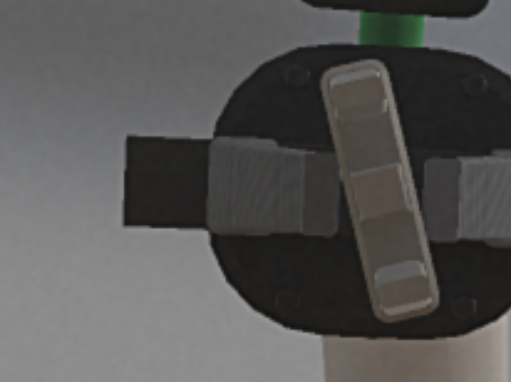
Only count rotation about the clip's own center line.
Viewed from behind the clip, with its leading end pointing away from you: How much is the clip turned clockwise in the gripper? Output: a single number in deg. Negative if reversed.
16

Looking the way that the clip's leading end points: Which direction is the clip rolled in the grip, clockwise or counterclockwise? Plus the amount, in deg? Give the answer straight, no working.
16° clockwise

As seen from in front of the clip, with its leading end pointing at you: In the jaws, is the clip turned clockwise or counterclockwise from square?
Counterclockwise

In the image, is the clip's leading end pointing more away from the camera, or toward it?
Toward

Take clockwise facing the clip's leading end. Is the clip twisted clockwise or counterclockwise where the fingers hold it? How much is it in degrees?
16° counterclockwise
